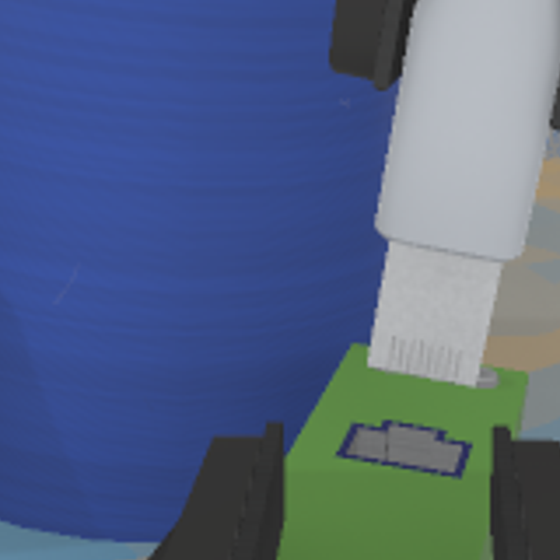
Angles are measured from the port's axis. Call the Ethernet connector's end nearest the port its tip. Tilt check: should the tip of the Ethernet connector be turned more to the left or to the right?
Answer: right
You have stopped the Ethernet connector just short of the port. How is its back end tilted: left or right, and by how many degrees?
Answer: Right, 4°
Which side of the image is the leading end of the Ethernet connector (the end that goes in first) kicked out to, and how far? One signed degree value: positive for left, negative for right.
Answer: 4°
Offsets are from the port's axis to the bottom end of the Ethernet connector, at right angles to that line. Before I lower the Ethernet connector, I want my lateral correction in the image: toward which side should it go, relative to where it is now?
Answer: The left.
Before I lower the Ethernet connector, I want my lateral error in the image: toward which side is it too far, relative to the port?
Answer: The right.
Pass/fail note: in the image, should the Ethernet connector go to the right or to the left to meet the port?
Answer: To the left
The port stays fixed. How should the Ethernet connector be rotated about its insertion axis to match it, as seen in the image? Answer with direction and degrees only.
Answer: clockwise 6 degrees
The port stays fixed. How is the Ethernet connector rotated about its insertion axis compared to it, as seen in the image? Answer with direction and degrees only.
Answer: counterclockwise 6 degrees
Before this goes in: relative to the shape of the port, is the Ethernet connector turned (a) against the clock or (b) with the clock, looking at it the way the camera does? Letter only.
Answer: a
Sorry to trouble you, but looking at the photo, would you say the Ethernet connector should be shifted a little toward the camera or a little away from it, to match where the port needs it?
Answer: away
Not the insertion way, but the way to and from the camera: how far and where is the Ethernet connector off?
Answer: 4 mm too close to the camera
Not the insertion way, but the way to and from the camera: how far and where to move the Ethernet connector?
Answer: 4 mm farther from the camera
